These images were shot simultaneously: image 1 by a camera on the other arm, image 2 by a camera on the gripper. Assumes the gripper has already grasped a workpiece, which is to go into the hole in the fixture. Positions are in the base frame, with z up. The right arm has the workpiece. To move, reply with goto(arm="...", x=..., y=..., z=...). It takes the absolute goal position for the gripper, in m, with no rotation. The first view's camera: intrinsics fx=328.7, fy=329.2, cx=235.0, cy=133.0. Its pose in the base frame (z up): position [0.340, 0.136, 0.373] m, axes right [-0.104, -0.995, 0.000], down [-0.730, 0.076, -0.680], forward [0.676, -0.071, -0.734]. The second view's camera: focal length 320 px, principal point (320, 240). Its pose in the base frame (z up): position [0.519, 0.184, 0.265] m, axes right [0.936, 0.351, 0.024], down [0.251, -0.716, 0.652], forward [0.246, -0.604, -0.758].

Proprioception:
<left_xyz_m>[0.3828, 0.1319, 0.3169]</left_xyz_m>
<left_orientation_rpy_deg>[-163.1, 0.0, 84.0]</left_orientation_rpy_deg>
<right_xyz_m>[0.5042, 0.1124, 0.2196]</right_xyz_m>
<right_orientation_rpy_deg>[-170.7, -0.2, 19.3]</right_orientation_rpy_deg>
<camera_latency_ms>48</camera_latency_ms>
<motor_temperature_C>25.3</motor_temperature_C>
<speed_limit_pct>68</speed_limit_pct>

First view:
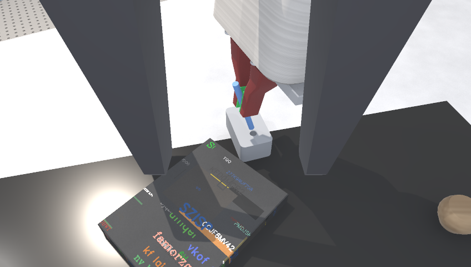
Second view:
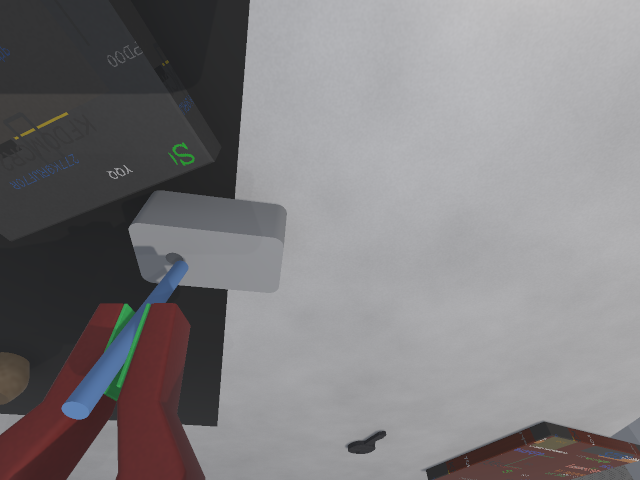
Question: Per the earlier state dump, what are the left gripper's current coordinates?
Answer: [0.3828, 0.1319, 0.3169]
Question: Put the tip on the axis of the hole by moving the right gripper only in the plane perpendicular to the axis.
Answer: goto(arm="right", x=0.5013, y=0.1115, z=0.2196)
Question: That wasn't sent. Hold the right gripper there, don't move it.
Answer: goto(arm="right", x=0.5042, y=0.1124, z=0.2196)
